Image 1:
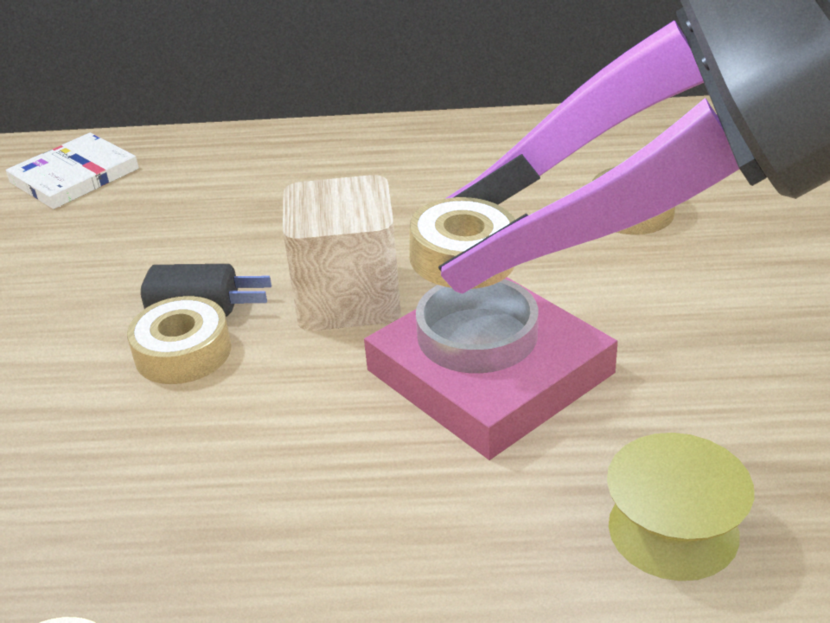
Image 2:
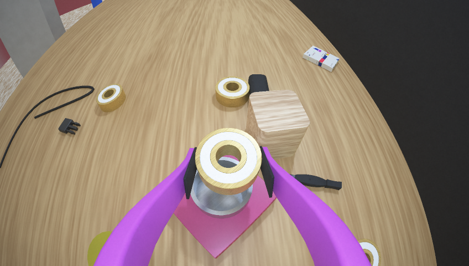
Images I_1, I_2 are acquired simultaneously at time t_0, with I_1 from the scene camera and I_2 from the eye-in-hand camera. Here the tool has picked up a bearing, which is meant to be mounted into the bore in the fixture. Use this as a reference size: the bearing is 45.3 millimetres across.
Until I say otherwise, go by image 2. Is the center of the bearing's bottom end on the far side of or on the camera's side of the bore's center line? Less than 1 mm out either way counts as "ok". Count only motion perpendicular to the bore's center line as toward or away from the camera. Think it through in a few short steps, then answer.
Image 2: lower end at (228, 165), bore at (220, 184)
Image 1: lower end at (462, 257), bore at (476, 310)
Let g be the gap along the axis, d the offset away from image 2's camera, and s the offset to the right in image 2
s ≈ 6.8 mm
In image 2 it looks 13.2 mm out along the axis: 0.37 g + 0.93 d - 0.05 s = 13.2
In image 1 it looks 22.7 mm out along the axis: 0.8 g - 0.02 d + 0.61 s = 22.7
Solving: g = 23.3 mm, d = 5.3 mm
Answer: far side

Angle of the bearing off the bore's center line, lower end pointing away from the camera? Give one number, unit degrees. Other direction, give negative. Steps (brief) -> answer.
Lower end at (228, 165)
10 mm back along its center line: (228, 159)
If it were straight, that would be at (228, 158)
The difference has a component of 0.9 px towards the camera
At about 1.26 px/mm, that's 0.9 / 1.26 = 0.7 mm
Its top leans asin(0.7 / 10) = 4° that way, so its lower end points away from the camera
Answer: 4

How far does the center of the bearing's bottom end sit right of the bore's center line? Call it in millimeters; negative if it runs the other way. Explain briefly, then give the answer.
Lower end at (228, 165), bore at (220, 184)
Gap along the axis ≈ 23.5 mm
Pushed straight in, it lands at (228, 178)
Its miss has a component of 8.2 px right
Scale that way ≈ 1.2 px/mm
Offset = 8.2 / 1.2 = 6.8 mm
Answer: 6.8
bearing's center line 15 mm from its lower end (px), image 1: (464, 227)
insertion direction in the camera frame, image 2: [-0.02, 0.59, 0.81]
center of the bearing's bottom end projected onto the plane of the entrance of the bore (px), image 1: (464, 302)
